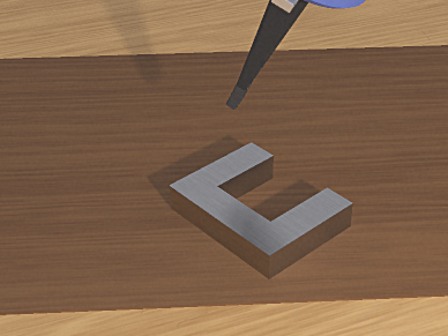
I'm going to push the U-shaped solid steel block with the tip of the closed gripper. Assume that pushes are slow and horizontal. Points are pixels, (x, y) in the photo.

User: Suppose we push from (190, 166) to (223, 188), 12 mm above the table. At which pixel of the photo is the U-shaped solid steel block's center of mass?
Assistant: (252, 210)

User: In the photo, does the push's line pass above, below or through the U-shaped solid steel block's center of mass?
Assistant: Through it

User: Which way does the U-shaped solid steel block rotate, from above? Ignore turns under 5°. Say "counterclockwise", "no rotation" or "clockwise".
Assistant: no rotation
